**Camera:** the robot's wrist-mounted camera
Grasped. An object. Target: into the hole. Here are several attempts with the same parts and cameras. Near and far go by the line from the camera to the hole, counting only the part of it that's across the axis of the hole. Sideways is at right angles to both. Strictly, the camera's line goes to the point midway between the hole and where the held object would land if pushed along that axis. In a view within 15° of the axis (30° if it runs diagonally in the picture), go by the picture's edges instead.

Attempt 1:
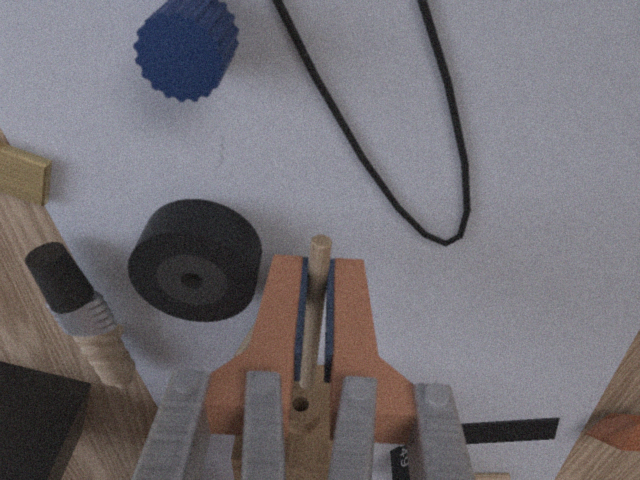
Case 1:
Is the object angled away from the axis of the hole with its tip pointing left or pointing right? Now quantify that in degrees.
Left, 2 degrees
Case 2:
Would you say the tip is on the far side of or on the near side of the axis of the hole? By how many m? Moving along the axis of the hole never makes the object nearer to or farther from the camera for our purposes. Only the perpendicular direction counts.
Near side, 0.0038 m
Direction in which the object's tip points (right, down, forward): [-0.08, 0.76, 0.65]

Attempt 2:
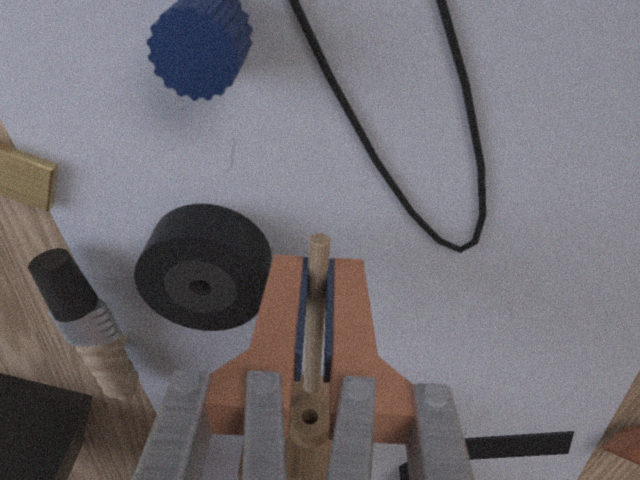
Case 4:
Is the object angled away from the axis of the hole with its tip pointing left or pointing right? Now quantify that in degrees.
0 degrees
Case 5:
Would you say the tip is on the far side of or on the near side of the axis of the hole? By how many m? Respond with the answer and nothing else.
0.0000 m
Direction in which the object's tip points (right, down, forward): [-0.04, 0.78, 0.62]

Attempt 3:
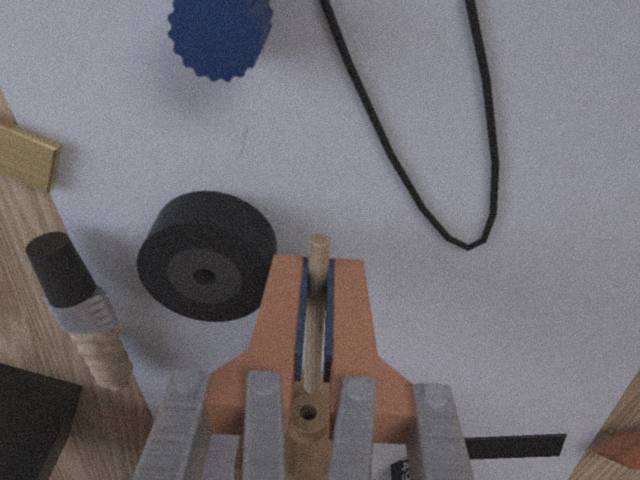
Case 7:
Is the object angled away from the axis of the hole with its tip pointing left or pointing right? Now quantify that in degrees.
Right, 3 degrees
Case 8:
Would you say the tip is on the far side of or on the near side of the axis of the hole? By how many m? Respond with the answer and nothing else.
Far side, 0.0003 m
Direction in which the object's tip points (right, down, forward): [-0.04, 0.78, 0.62]

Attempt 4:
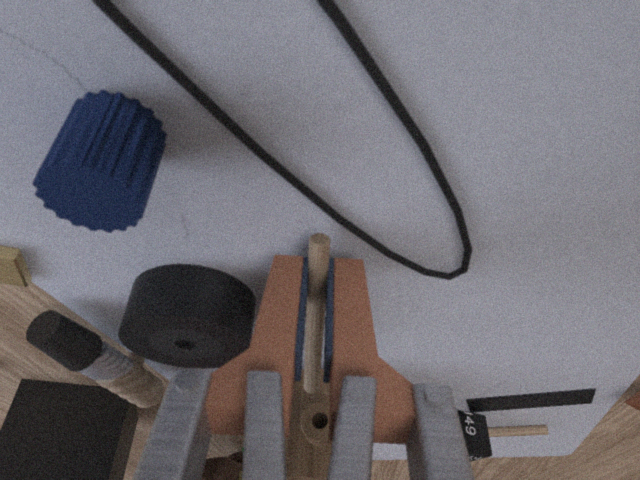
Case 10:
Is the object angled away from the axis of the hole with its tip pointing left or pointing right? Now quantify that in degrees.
Left, 14 degrees
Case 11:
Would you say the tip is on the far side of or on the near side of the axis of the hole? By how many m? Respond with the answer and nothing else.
Far side, 0.0029 m
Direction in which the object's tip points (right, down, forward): [-0.04, 0.78, 0.62]

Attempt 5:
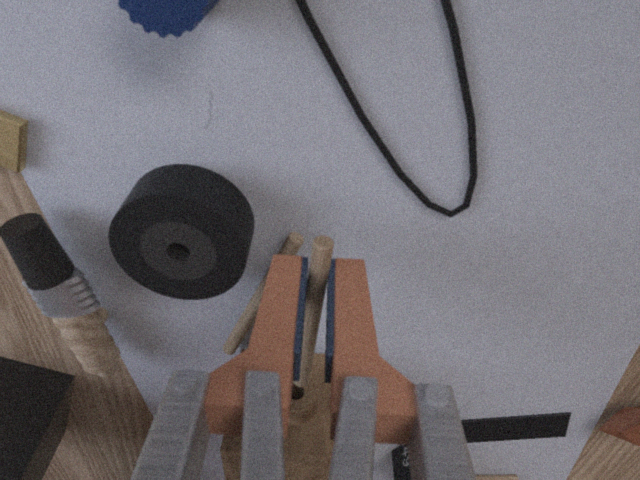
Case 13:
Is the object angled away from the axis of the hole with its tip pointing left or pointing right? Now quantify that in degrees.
Left, 4 degrees
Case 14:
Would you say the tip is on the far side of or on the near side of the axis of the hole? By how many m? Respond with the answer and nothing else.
Far side, 0.0005 m
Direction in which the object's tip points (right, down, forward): [-0.11, 0.74, 0.66]

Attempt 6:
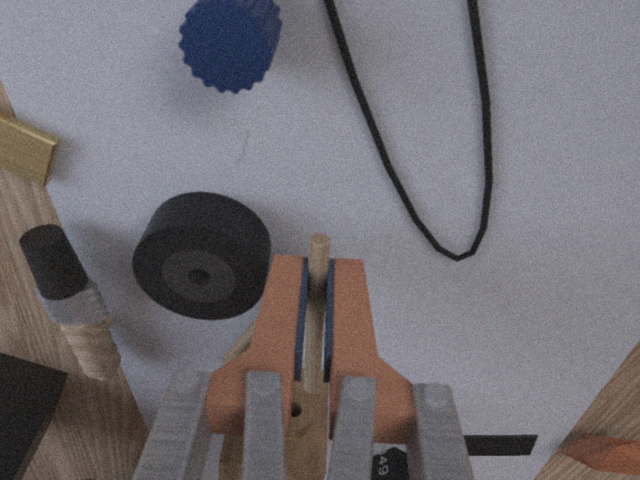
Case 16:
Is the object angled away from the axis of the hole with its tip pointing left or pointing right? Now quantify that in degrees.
Right, 6 degrees
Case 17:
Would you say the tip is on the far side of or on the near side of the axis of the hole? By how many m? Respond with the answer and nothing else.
Near side, 0.0014 m
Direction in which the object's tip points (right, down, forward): [-0.04, 0.78, 0.62]

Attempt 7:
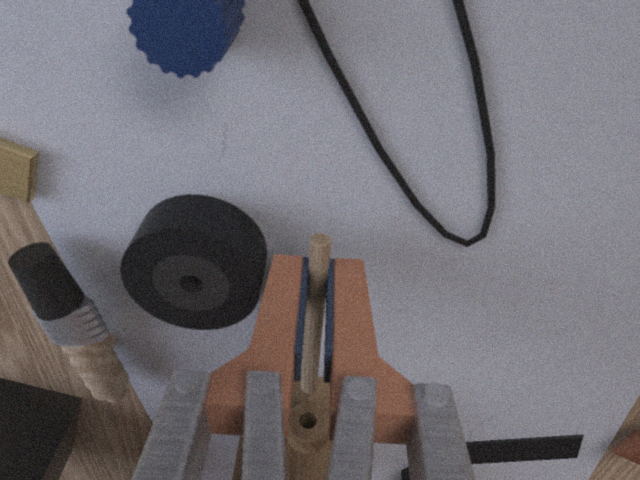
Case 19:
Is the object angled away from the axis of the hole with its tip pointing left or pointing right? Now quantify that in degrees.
Left, 1 degree
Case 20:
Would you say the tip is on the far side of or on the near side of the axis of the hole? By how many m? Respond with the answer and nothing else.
Far side, 0.0054 m
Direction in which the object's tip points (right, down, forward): [-0.06, 0.78, 0.62]

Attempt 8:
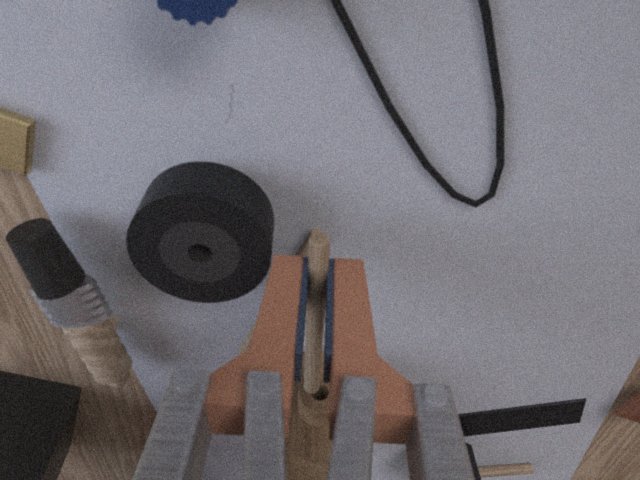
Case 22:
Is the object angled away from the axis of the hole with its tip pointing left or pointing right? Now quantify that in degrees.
0 degrees
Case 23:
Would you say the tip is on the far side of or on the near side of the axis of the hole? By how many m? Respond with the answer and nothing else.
Far side, 0.0004 m
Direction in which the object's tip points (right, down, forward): [-0.04, 0.78, 0.62]
